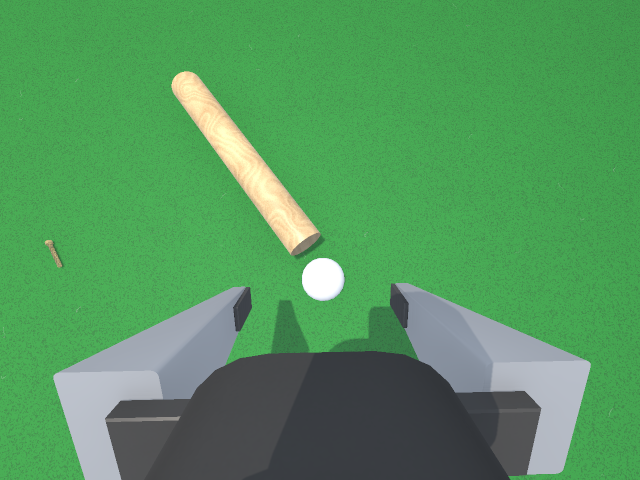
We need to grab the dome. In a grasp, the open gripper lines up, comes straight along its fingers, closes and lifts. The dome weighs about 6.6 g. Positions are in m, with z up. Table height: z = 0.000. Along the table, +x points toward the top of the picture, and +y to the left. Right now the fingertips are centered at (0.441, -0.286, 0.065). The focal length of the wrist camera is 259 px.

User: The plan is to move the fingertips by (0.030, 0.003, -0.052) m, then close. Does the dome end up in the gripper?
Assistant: No
